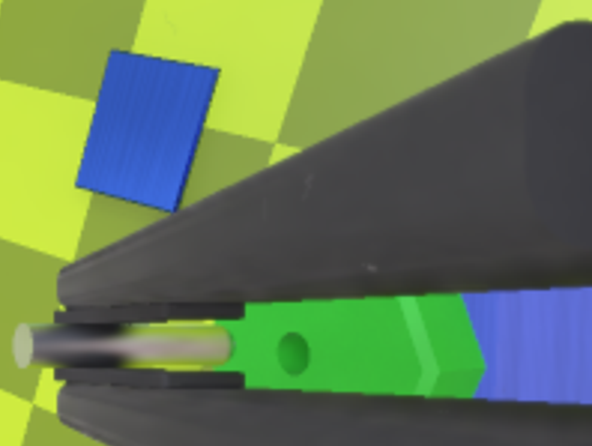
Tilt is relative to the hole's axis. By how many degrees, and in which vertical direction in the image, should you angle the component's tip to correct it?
4° up

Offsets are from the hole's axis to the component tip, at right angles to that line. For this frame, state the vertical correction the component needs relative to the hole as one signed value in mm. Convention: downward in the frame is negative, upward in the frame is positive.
-2 mm

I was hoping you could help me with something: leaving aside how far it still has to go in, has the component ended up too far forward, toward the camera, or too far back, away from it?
forward

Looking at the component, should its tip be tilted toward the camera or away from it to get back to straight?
away
